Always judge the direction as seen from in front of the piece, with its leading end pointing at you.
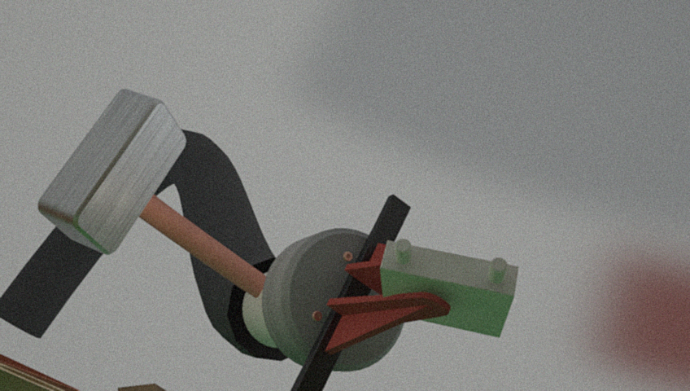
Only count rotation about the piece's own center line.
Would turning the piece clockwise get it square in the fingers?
yes

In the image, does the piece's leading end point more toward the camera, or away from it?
toward
